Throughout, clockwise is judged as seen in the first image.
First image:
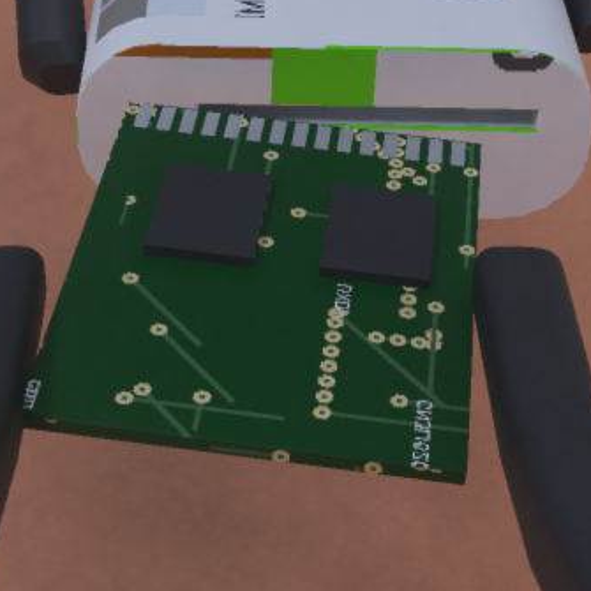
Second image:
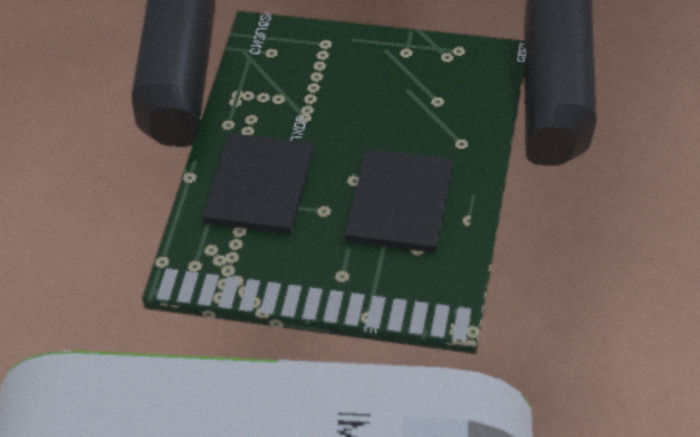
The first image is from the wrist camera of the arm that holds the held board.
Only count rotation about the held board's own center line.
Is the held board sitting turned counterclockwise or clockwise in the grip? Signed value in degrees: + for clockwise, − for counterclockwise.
3

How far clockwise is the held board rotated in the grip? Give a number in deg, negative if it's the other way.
3
